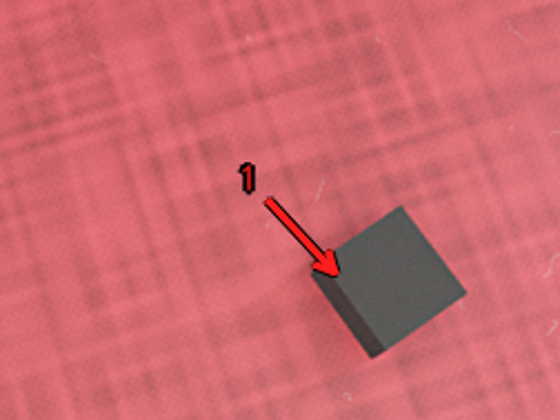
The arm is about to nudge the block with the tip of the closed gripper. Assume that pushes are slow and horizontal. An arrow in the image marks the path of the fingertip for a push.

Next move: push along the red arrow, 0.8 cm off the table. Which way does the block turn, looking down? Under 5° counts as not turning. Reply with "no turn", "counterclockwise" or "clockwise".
counterclockwise
